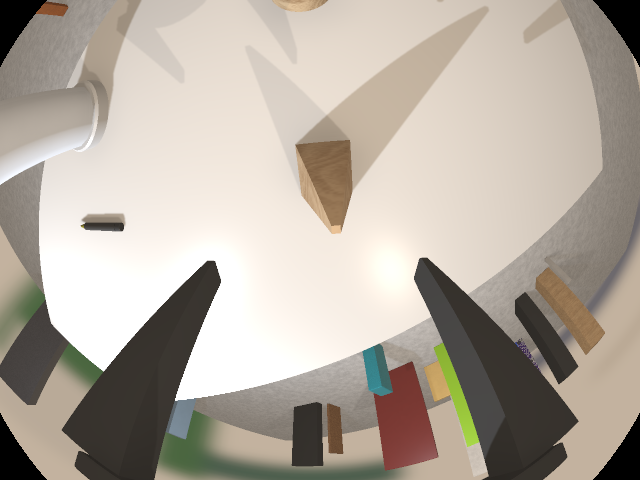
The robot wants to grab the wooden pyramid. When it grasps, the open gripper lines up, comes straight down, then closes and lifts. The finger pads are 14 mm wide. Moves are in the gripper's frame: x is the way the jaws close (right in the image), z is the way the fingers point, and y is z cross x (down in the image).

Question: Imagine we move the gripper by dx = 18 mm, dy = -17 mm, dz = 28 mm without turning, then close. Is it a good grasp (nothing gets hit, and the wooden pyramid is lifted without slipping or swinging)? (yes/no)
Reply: yes
